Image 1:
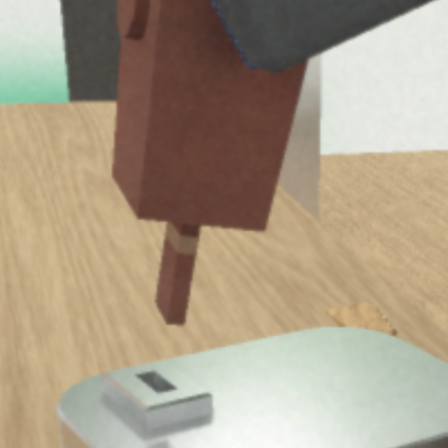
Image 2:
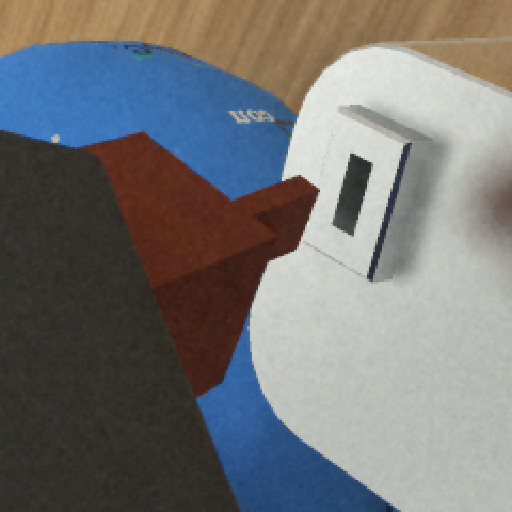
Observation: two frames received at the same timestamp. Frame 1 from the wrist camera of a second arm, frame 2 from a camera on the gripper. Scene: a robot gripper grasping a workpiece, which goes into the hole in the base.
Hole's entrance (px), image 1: (156, 381)
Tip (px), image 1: (169, 314)
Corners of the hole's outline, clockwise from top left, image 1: (134, 374), (154, 370), (178, 389), (158, 393)
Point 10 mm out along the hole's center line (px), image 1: (151, 303)
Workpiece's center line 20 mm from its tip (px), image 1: (195, 148)
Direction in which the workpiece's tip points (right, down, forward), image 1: [-0.23, 0.85, 0.48]
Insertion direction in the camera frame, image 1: [-0.03, 0.88, 0.47]
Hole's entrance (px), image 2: (352, 194)
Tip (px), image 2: (299, 212)
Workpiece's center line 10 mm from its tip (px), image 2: (216, 245)
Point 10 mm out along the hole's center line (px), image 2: (264, 204)
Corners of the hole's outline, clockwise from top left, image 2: (350, 152), (373, 163), (353, 236), (331, 224)
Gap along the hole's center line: 8 mm
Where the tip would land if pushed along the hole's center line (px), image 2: (370, 204)
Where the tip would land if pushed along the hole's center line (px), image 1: (172, 378)
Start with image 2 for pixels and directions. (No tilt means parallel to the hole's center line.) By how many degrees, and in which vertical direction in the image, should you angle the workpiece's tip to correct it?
11° down
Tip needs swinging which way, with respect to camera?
Toward the camera.
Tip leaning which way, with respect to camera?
Away from the camera.
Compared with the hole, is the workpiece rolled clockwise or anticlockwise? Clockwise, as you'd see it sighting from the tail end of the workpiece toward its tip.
Clockwise
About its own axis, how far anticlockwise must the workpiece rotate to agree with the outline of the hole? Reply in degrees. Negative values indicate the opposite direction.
+13
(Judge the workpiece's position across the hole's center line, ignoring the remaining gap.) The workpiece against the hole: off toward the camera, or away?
toward the camera
